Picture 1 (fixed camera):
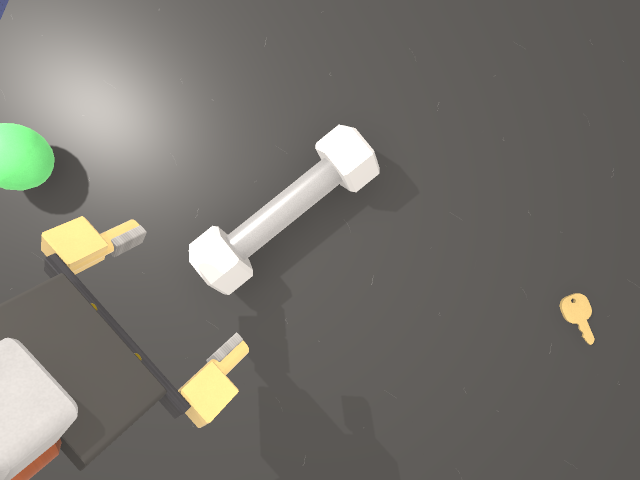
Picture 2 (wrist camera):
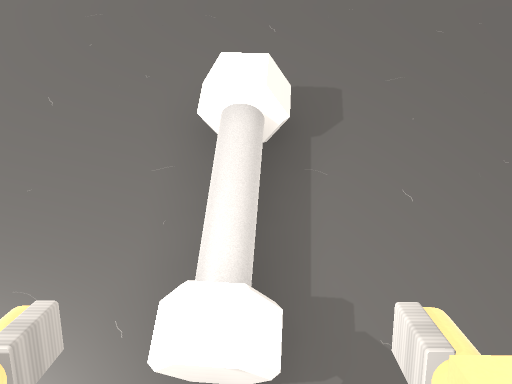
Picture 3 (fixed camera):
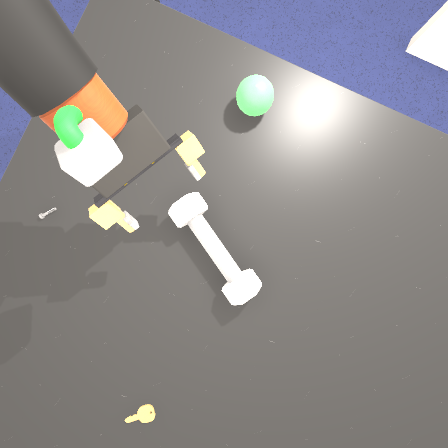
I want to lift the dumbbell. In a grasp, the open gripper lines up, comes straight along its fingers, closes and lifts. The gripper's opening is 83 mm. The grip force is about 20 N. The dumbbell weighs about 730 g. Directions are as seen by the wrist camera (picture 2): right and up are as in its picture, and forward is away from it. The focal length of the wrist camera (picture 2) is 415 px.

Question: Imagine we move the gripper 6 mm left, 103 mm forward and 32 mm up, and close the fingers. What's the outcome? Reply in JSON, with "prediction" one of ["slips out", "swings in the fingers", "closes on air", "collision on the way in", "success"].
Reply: {"prediction": "success"}

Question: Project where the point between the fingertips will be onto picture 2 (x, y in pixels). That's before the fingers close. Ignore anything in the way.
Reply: [228, 196]
